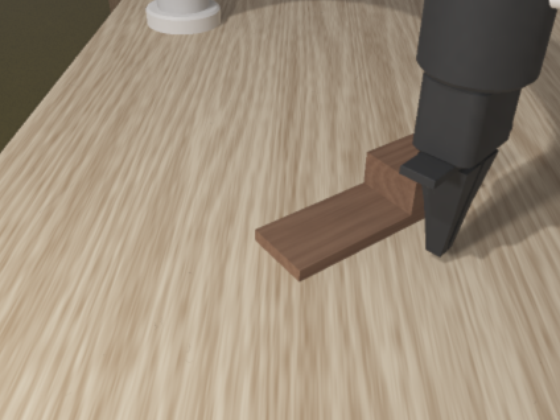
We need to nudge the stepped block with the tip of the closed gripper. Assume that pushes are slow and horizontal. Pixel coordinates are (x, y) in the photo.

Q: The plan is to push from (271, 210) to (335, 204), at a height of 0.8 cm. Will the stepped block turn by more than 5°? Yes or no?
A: Yes
